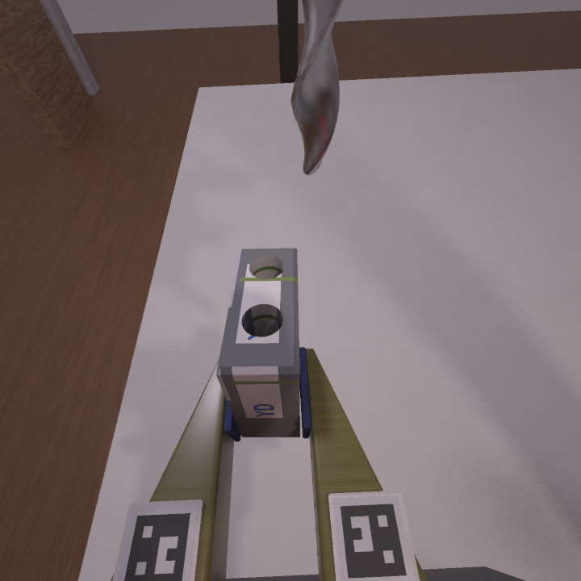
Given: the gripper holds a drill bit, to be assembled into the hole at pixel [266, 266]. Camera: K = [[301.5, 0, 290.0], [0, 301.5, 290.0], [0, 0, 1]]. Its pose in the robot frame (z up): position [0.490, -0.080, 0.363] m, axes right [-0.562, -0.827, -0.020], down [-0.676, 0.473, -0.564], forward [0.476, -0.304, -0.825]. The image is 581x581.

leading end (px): [312, 160]
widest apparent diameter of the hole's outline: 35 px
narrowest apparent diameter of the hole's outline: 24 px
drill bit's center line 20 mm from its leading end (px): [316, 77]
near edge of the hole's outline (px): [266, 279]
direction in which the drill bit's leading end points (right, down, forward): [0.04, 0.42, 0.91]
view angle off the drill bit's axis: 48°
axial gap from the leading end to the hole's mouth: 27.3 mm
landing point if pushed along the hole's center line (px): [310, 246]
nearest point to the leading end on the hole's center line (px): [257, 179]
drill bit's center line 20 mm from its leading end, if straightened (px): [315, 63]
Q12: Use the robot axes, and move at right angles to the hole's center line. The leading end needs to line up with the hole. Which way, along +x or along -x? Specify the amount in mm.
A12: 0.3 mm -x
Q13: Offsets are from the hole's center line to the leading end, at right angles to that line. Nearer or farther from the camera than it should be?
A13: farther
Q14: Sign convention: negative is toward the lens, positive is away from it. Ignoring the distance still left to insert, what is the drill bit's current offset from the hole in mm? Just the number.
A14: 9.2
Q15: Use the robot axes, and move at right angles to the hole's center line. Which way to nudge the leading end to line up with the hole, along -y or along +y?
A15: +y
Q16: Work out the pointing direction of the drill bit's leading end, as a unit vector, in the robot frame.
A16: [0.13, -0.11, -0.99]
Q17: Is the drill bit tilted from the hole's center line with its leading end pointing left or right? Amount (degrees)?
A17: 1° right
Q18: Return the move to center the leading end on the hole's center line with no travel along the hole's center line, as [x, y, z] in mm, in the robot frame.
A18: [-0.3, 16.4, 1.4]
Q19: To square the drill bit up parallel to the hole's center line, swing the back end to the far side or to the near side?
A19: far side
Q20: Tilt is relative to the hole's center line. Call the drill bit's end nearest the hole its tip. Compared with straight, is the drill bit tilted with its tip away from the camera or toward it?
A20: It's tilted with its tip away from the camera.
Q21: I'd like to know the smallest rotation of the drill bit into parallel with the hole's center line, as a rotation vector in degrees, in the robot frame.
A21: [11, 15, 0]
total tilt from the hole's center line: 18°
